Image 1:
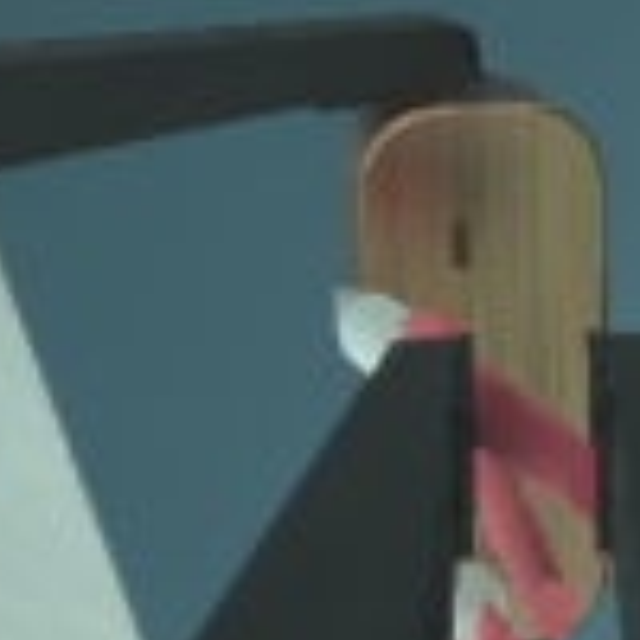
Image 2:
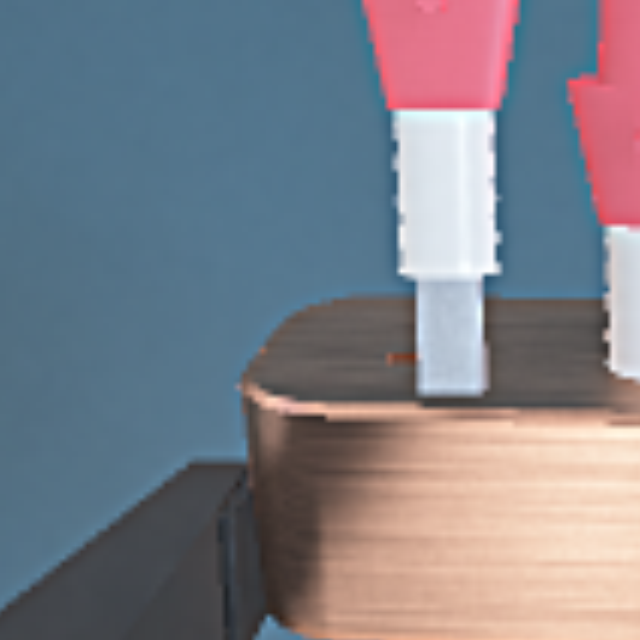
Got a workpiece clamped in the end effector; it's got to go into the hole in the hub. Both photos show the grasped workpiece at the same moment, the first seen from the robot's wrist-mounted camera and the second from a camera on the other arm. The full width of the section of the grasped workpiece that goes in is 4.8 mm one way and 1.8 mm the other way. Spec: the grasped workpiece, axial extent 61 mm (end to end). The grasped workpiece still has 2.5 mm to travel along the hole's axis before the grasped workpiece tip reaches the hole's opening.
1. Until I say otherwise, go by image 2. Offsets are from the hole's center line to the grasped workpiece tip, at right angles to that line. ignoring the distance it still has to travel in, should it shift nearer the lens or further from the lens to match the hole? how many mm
further from the lens, 13.6 mm

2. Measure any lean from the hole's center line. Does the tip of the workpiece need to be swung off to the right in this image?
Yes.

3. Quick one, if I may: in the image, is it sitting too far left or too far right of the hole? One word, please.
right

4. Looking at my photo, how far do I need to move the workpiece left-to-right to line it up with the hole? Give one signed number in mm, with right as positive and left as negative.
-2.6 mm

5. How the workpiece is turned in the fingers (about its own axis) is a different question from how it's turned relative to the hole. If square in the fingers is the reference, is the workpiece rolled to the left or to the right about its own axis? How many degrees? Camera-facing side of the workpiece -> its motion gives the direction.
Hard to tell from this view: somewhere between 15° left and 17° right. A closer look or another angle would help.

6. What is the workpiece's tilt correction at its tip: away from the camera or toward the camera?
The tip needs 13° away from the camera.

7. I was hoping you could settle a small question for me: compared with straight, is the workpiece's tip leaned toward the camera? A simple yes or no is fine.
Yes

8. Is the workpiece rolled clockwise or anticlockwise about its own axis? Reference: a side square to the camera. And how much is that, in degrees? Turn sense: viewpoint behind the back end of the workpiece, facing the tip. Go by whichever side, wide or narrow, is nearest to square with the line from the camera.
Unclear from this view: somewhere between 36° clockwise and 9° anticlockwise. I'd look again from closer, or from another side.

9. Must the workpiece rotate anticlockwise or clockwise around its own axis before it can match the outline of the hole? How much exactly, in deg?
Unclear from this view: probably between 13° clockwise and 20° anticlockwise. I'd look again from closer, or from another side.
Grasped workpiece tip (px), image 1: (344, 310)
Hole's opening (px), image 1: (461, 244)
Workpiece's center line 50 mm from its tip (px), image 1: (530, 439)
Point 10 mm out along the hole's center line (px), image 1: (475, 266)
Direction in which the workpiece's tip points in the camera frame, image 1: [-0.38, -0.27, 0.89]
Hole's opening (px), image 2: (417, 358)
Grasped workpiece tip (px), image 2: (452, 392)
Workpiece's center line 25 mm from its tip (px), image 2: (442, 51)
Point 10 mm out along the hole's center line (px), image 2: (408, 241)
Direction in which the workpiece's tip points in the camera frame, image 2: [0.01, 0.97, 0.25]
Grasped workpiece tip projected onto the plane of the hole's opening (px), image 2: (454, 422)
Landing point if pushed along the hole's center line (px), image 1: (342, 304)
